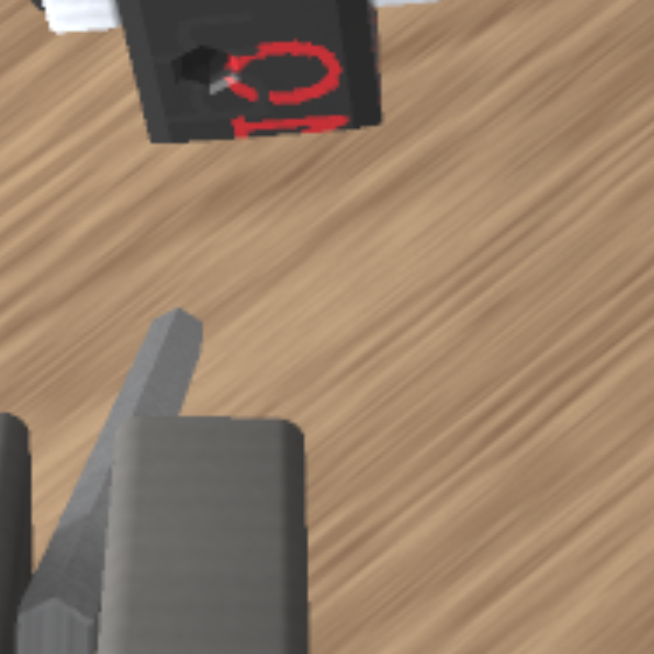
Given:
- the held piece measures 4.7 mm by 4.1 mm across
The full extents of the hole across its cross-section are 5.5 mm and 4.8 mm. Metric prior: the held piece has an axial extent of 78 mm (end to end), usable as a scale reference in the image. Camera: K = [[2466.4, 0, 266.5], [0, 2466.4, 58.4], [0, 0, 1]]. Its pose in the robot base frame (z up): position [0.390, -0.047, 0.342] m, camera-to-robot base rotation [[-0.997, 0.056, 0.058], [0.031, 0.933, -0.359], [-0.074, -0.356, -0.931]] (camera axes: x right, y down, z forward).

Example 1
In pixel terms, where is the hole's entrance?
(205, 70)

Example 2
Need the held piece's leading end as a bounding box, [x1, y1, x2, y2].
[152, 307, 202, 360]

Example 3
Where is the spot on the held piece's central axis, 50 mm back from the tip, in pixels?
(112, 496)

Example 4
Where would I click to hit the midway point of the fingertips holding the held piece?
(75, 593)

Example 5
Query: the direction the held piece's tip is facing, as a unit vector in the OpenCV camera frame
[0.05, -0.09, 0.99]

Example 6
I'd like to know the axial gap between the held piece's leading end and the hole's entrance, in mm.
28.6 mm

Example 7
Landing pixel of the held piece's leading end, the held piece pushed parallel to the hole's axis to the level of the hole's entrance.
(184, 74)

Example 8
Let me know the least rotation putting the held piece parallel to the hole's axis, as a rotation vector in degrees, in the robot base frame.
[-43, 0, 0]

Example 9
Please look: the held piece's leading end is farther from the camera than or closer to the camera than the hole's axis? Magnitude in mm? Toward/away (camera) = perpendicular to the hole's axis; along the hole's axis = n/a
farther, 0.7 mm

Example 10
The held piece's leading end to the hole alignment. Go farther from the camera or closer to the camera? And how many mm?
closer, 0.7 mm

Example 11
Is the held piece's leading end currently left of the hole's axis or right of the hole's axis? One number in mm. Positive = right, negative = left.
-1.9

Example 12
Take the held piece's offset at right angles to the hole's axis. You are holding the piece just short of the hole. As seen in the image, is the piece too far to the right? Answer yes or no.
No

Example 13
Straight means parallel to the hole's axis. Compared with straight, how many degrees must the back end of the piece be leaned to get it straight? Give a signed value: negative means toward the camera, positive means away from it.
+42.8°

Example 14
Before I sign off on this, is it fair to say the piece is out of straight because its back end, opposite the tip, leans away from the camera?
No

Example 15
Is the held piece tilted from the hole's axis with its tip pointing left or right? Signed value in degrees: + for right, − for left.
+4.1

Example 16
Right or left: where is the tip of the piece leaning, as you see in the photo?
right

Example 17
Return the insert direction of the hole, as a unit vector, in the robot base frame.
[0.00, -0.93, -0.36]

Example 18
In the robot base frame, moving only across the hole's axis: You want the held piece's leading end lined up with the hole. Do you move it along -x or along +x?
-x
